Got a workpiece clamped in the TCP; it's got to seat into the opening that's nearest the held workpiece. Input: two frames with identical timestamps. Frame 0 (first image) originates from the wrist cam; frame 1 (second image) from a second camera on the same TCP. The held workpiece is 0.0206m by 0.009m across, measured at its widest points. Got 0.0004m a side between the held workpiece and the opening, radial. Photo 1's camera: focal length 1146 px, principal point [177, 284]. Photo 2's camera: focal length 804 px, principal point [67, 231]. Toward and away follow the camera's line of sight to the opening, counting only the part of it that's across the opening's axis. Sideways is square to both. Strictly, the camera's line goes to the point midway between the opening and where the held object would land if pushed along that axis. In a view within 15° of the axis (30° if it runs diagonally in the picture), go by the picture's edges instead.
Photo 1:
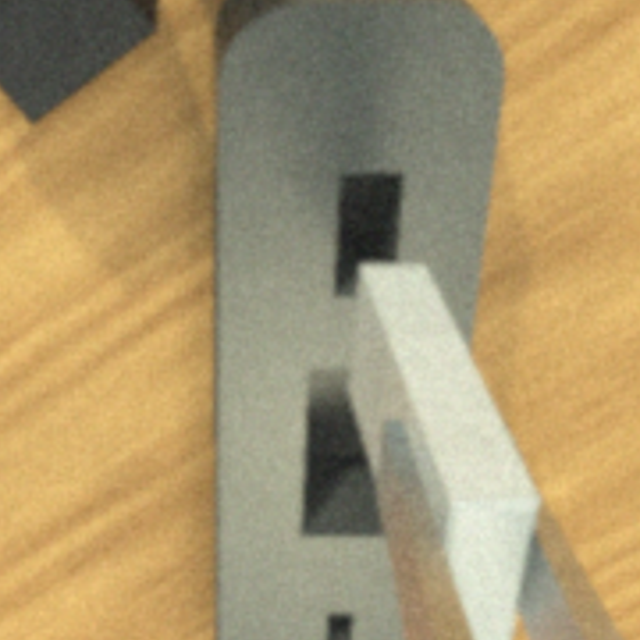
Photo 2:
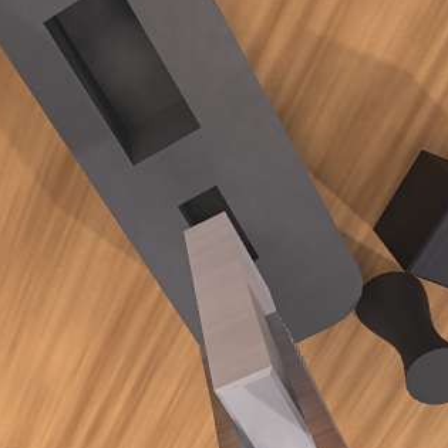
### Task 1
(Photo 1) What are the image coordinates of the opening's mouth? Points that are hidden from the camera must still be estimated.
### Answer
[367, 236]
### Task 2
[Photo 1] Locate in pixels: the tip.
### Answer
[384, 326]
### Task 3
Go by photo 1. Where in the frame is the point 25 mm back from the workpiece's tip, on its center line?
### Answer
[424, 430]
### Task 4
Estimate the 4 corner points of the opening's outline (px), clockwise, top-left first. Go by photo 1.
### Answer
[340, 173], [404, 172], [394, 296], [333, 297]
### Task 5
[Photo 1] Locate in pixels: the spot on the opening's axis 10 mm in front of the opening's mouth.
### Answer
[377, 266]
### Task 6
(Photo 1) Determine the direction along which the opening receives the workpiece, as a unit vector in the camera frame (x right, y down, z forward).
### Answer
[0.00, -0.48, 0.87]
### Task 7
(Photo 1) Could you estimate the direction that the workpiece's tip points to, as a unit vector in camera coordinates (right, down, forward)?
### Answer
[-0.04, -0.48, 0.88]
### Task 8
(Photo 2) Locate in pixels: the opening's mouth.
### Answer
[219, 232]
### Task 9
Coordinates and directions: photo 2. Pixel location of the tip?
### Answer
[226, 259]
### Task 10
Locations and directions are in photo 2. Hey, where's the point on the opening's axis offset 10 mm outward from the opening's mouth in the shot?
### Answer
[226, 252]
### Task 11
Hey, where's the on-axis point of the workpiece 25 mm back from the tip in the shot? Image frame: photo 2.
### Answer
[245, 328]
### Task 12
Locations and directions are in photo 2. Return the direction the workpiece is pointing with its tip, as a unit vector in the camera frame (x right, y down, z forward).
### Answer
[0.04, -0.46, 0.89]
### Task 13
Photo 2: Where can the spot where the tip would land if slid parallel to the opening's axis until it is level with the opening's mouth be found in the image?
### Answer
[211, 217]
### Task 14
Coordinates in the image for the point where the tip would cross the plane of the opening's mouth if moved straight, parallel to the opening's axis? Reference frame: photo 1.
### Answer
[363, 260]
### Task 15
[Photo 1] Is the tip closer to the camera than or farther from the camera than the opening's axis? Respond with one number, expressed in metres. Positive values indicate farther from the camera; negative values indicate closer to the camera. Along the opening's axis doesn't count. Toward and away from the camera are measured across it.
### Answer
0.004
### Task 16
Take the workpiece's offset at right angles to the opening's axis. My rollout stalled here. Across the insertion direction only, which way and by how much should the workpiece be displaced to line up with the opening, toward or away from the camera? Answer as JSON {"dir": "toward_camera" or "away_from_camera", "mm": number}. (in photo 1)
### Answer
{"dir": "toward_camera", "mm": 4}
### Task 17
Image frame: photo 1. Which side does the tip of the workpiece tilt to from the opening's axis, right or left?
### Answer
Left
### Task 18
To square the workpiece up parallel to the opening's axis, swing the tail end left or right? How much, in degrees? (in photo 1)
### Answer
2 degrees left
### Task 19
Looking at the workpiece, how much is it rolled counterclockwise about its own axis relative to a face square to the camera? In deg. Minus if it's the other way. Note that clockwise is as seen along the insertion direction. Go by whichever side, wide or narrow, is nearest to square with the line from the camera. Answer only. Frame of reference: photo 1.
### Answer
-23
